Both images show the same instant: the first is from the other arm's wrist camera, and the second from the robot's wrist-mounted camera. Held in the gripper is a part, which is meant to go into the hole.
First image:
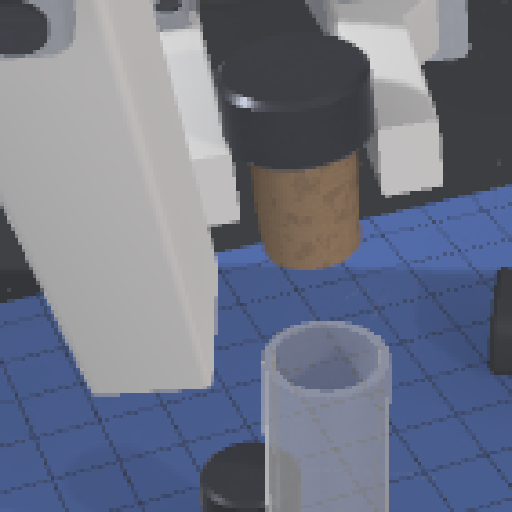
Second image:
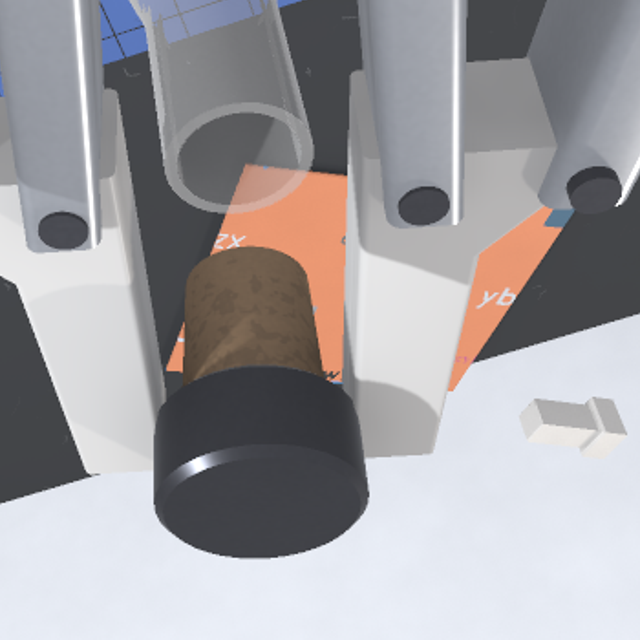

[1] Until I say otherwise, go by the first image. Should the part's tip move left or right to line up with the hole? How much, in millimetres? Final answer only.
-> right, 2 mm
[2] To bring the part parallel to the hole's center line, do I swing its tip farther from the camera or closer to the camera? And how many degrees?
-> closer, 0.9°
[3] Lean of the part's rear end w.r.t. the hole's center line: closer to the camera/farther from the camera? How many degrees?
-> closer, 0.9°
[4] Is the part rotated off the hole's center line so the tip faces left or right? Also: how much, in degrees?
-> right, 4.9°
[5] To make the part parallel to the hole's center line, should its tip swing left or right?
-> left
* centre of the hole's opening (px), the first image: [326, 357]
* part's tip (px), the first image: [312, 241]
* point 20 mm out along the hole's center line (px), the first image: [325, 257]
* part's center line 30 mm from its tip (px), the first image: [293, 79]
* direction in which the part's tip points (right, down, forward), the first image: [0.08, 0.87, 0.49]
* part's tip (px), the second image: [246, 287]
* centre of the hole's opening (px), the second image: [239, 160]
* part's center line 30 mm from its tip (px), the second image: [260, 492]
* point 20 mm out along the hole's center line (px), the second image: [259, 265]
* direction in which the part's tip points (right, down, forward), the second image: [-0.02, -0.75, 0.66]
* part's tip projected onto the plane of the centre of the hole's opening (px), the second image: [223, 162]
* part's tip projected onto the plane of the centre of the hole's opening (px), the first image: [313, 359]
